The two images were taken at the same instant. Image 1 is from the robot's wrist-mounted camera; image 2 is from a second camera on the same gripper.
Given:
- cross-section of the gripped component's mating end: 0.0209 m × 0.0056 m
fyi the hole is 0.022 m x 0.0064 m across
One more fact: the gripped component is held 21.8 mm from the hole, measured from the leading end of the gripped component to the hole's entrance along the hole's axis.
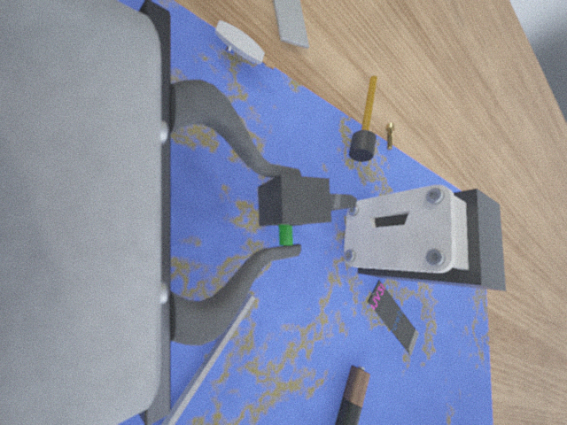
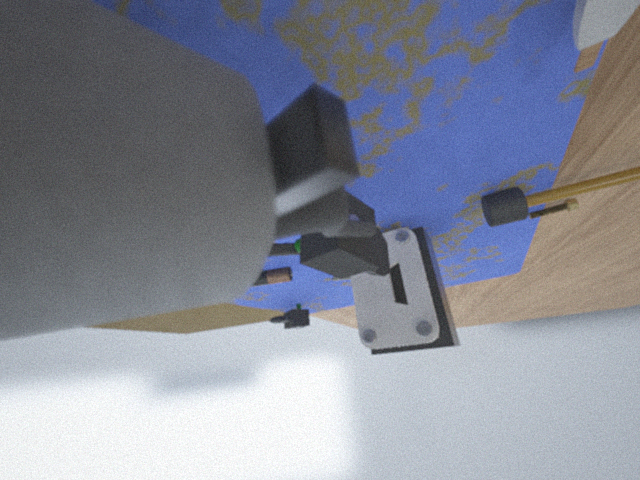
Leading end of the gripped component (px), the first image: (347, 204)
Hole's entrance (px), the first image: (387, 220)
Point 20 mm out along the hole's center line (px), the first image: (360, 209)
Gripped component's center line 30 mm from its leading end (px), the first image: (290, 203)
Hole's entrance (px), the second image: (396, 283)
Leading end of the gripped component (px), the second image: (385, 258)
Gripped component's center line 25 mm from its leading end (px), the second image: (346, 238)
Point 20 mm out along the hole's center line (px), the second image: (382, 274)
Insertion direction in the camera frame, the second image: [0.51, 0.30, 0.81]
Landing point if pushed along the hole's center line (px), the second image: (400, 269)
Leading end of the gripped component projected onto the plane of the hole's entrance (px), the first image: (377, 215)

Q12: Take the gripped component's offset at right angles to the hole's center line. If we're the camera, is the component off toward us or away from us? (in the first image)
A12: away from us

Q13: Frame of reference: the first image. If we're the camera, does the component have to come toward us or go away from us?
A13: toward us

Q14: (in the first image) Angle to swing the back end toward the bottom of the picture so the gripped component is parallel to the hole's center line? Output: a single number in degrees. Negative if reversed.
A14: -15

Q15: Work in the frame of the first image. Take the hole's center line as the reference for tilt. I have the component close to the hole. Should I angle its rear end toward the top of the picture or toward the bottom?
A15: Top

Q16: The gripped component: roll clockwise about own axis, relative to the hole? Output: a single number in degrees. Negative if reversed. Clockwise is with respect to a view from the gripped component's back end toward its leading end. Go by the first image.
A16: 3

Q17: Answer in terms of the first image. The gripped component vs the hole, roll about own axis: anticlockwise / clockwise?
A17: Clockwise
